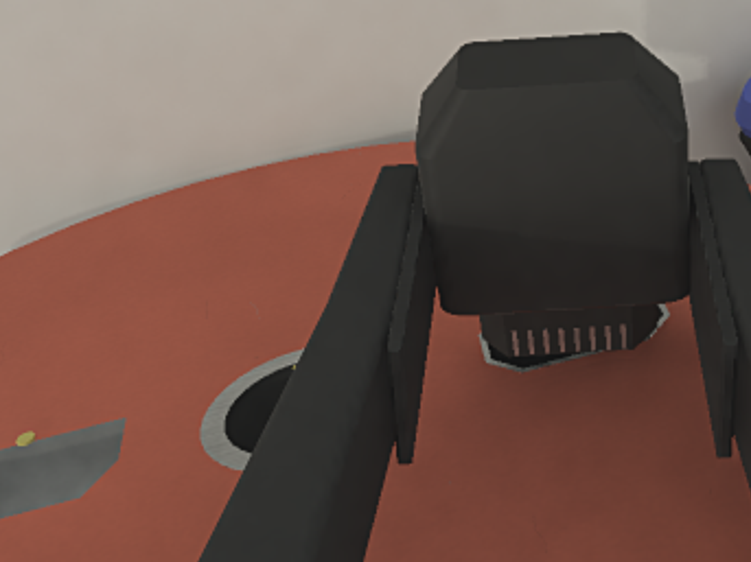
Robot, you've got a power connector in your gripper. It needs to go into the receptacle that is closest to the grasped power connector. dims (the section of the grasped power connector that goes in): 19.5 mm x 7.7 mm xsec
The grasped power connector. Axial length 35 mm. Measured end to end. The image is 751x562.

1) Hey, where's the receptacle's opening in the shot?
(576, 333)
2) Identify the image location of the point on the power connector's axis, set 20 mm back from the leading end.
(557, 186)
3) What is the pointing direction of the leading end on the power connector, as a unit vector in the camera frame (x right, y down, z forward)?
[0.06, 0.82, 0.57]
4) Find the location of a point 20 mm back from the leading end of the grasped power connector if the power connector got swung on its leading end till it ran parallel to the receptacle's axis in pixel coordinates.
(538, 171)
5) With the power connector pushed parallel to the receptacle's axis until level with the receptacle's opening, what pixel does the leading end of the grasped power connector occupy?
(573, 348)
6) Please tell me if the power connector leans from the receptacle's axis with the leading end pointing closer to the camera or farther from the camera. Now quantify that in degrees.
10.6° farther
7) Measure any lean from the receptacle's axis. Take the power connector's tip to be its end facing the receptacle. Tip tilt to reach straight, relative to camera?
10.6° toward the camera.
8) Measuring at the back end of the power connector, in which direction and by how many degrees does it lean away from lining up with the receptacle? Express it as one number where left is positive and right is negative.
-4.6°
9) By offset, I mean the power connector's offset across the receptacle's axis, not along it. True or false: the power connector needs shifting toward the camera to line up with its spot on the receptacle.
False
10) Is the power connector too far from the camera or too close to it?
Too close to the camera, by 3.0 mm.
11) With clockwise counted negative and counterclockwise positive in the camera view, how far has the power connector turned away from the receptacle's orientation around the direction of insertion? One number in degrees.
-11.7°
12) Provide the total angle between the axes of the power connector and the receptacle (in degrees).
11.5
